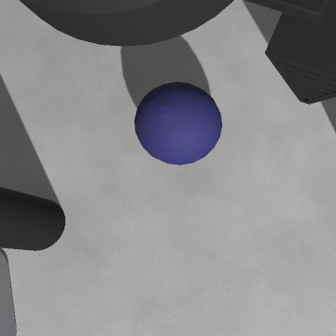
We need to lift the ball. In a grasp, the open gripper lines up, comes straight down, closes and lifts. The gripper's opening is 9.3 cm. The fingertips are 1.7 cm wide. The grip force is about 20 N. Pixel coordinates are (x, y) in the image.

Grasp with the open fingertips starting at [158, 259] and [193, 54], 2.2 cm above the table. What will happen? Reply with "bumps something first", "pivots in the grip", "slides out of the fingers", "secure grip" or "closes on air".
secure grip
